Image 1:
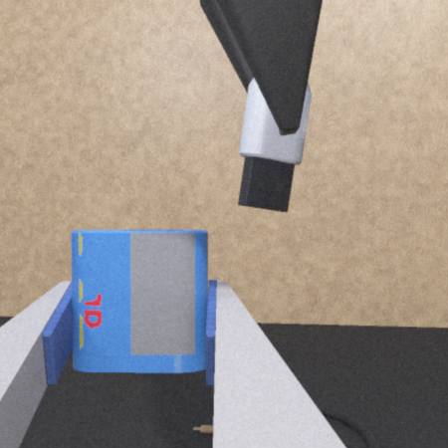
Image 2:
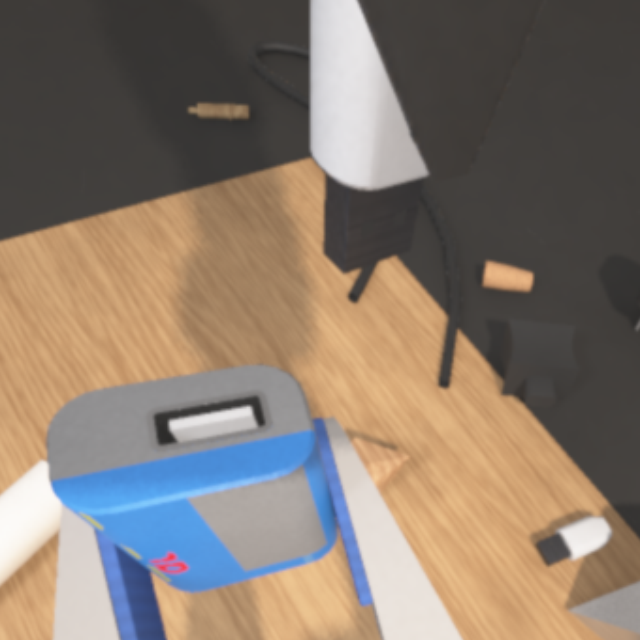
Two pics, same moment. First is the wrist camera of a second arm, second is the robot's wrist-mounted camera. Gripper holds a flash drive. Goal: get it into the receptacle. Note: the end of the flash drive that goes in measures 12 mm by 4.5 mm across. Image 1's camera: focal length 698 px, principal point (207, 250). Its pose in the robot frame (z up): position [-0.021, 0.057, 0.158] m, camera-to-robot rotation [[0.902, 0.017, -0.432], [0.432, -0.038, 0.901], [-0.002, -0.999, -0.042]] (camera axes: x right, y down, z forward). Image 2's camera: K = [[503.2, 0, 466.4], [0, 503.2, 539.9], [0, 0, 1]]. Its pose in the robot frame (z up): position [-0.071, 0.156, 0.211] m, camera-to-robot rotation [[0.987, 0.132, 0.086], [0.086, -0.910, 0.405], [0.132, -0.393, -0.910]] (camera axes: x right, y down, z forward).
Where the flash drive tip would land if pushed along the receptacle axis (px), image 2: (369, 283)
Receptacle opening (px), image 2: (210, 419)
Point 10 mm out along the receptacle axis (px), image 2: (178, 361)
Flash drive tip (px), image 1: (262, 208)
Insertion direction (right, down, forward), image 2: [-0.14, 0.39, 0.91]
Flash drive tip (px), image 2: (368, 253)

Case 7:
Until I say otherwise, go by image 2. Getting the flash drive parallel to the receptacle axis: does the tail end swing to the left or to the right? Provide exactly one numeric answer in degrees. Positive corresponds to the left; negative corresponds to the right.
8

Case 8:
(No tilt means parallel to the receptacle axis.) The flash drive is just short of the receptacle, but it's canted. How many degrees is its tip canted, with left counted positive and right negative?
+8°
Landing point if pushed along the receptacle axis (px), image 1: (262, 228)

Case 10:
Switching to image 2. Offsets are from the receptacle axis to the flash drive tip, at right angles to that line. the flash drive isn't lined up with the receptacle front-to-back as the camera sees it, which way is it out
back, away from the camera

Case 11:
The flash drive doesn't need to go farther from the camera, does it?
No, it doesn't.
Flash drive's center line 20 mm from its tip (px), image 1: (274, 128)
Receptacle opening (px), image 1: (155, 229)
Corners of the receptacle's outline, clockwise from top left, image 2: (153, 413), (259, 395), (266, 426), (158, 446)
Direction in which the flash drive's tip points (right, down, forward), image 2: [-0.27, 0.42, 0.87]
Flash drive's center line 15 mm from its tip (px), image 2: (381, 130)
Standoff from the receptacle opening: 4.9 mm

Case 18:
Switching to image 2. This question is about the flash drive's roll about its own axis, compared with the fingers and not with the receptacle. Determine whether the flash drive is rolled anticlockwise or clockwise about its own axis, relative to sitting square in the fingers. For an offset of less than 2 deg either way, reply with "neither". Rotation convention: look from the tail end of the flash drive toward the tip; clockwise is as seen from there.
Anticlockwise

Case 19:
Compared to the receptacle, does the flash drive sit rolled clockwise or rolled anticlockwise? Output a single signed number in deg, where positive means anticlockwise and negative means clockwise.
24

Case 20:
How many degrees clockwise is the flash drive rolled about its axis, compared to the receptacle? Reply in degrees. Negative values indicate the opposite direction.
-24

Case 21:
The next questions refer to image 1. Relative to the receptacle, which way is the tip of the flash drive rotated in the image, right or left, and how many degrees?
Left, 8 degrees

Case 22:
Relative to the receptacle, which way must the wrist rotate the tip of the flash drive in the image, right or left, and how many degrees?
Right, 8 degrees

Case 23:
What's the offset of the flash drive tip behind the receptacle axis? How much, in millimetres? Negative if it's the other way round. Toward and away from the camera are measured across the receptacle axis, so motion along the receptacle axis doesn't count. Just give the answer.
18.5
